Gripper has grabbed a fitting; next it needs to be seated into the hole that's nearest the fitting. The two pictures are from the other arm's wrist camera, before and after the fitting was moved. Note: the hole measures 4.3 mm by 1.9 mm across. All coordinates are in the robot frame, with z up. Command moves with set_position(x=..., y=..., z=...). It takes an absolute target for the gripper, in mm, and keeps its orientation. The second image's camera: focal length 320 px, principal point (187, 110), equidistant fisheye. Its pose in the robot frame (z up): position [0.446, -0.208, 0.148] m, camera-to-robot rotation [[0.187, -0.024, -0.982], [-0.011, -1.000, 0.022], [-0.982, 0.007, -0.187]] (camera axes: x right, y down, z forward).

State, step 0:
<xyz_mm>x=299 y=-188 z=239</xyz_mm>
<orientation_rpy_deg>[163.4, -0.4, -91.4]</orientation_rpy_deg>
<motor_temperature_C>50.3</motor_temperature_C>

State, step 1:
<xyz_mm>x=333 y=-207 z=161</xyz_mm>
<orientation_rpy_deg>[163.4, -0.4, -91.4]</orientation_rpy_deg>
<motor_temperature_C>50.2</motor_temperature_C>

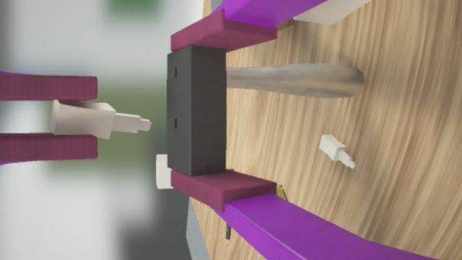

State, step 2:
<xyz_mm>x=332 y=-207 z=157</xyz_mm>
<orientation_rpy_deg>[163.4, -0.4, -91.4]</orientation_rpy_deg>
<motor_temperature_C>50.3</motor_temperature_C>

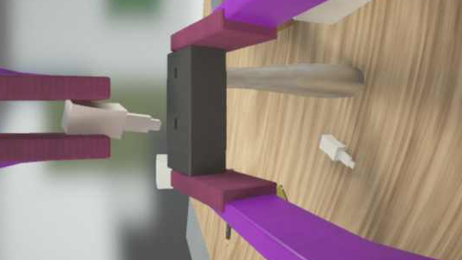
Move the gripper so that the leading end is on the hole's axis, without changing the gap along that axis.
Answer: set_position(x=335, y=-206, z=156)
